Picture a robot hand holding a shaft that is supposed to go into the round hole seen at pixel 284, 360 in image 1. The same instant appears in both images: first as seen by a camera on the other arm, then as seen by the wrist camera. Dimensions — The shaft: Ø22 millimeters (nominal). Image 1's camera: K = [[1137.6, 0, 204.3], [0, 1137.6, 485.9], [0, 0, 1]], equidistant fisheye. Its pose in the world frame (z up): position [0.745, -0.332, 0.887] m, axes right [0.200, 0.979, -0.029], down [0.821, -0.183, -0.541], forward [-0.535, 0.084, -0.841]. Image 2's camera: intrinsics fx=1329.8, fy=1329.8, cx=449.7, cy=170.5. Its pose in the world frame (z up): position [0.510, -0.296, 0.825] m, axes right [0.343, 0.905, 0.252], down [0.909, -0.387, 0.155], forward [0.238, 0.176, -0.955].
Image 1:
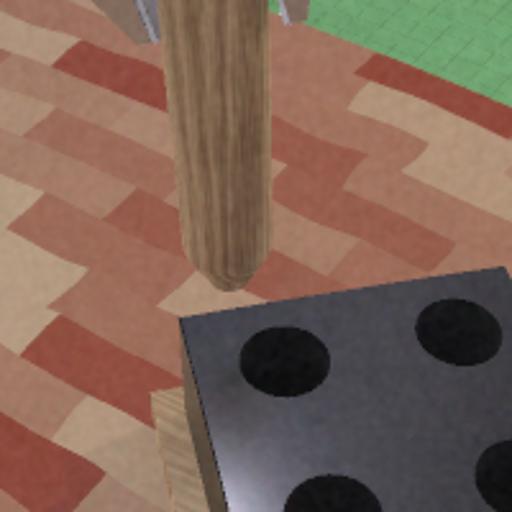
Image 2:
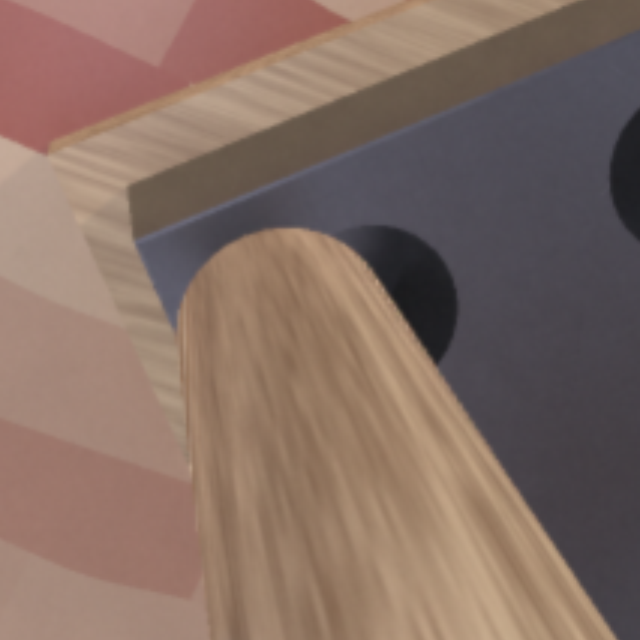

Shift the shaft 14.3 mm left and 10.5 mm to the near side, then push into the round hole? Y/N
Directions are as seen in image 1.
No. That move goes the wrong way. Tilt the shaft's back end 2° to the far side, pivoting on its tip. Shift the shaft 14.3 mm right and 10.5 mm to the near side. Then guide it straight in.
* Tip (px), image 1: [229, 276]
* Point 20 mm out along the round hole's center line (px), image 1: [286, 309]
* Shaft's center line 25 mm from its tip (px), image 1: [225, 207]
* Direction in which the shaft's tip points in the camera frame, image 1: [0.06, 0.51, 0.86]
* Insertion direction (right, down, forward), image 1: [0.03, 0.54, 0.84]
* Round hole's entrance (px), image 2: [370, 313]
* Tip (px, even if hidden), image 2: [270, 295]
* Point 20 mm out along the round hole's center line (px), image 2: [403, 357]
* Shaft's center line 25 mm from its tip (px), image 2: [297, 369]
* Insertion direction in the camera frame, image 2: [-0.25, -0.15, 0.96]
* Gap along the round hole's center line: 20.4 mm
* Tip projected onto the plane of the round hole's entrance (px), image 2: [251, 256]
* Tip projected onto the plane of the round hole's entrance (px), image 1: [230, 329]
